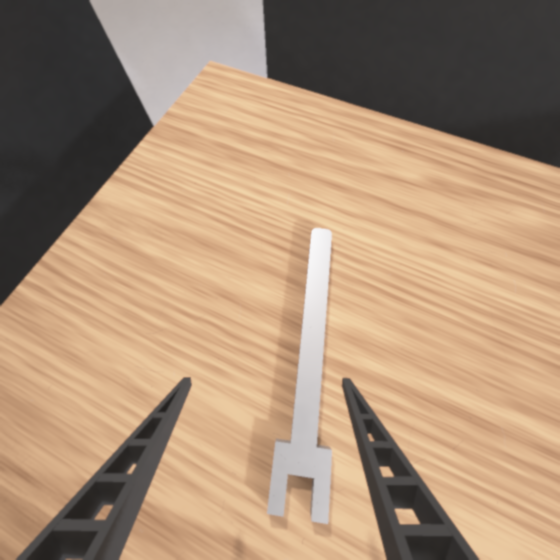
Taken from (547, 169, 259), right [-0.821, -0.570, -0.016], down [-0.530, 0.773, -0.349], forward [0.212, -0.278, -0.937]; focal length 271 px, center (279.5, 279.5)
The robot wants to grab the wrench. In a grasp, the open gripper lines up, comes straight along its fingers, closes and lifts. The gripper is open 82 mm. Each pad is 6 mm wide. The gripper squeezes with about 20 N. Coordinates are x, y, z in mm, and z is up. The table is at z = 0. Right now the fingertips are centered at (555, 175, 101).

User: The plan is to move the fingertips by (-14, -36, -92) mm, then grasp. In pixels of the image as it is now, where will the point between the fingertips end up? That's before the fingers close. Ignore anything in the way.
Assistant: (308, 355)

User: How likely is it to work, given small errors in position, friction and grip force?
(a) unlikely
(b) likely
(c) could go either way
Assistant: b
